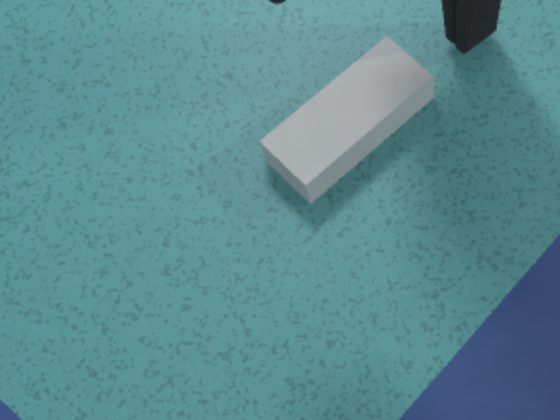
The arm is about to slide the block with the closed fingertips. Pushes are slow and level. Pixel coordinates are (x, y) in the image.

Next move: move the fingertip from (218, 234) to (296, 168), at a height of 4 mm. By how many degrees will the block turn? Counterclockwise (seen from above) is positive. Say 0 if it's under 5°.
0
